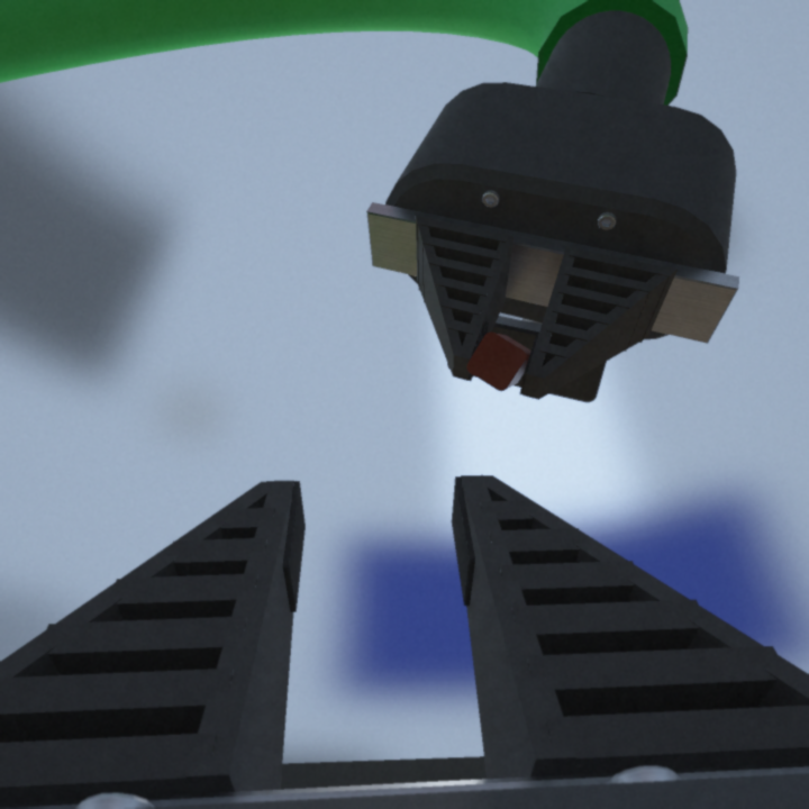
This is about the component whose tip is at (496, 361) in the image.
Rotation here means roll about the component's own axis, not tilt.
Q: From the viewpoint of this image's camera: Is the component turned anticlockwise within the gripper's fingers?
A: No
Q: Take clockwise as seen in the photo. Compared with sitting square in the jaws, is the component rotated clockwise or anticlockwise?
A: Clockwise
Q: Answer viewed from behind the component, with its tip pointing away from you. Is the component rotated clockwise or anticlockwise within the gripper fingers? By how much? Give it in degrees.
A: Anticlockwise, 17 degrees
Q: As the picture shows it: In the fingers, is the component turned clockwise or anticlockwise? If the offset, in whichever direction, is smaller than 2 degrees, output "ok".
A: Clockwise
